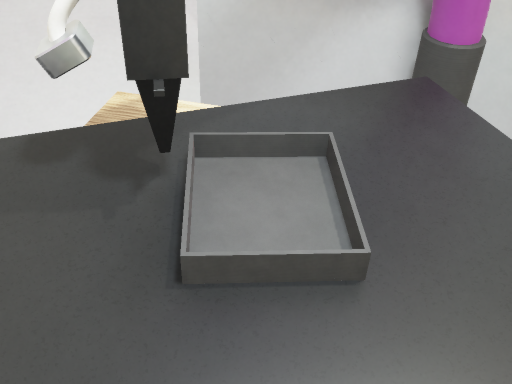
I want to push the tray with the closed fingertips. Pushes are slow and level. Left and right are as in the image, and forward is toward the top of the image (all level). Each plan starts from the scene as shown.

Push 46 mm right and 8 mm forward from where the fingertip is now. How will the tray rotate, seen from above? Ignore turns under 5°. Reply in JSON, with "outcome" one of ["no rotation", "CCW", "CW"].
{"outcome": "CW"}

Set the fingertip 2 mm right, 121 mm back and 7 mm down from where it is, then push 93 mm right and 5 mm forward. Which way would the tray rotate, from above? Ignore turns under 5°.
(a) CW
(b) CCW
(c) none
b

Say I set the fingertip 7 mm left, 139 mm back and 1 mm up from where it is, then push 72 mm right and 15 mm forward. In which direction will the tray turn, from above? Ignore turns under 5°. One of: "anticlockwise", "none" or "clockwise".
anticlockwise

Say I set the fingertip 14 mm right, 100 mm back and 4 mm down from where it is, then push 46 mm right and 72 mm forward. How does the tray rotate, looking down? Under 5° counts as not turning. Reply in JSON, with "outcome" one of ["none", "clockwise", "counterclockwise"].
{"outcome": "clockwise"}

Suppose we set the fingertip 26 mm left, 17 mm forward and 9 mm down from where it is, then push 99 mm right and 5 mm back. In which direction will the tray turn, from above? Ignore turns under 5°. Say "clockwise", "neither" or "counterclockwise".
clockwise

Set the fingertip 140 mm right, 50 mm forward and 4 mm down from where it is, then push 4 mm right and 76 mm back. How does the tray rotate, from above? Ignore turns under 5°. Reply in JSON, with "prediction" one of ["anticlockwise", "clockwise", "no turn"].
{"prediction": "clockwise"}

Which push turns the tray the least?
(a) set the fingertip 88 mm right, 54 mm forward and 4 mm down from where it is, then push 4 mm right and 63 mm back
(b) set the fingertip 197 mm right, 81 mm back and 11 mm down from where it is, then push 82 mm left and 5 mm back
(a)

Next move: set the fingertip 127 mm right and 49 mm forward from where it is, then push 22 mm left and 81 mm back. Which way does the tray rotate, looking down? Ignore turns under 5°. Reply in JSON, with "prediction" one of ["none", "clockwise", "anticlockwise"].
{"prediction": "none"}
